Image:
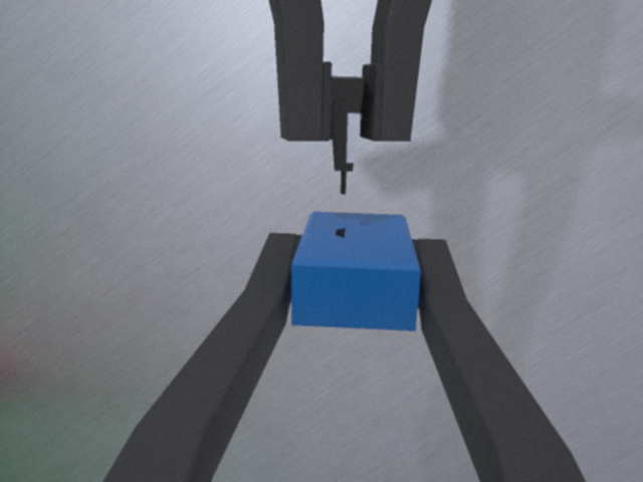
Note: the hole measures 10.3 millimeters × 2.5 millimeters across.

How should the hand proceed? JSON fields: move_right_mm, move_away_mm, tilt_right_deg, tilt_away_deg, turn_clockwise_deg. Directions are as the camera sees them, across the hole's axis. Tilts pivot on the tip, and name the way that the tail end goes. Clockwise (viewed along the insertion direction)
{"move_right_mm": -0.5, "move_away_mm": 0.0, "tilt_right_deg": 0, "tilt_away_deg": 0, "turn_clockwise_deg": 0}
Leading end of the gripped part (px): [343, 192]
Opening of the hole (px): [340, 232]
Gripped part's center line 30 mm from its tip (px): [346, 80]
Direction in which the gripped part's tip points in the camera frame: [-0.02, 0.96, 0.29]
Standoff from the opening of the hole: 11.7 mm
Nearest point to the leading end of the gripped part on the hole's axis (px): [341, 191]
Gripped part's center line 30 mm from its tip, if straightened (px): [346, 80]
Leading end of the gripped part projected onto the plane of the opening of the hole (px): [341, 232]
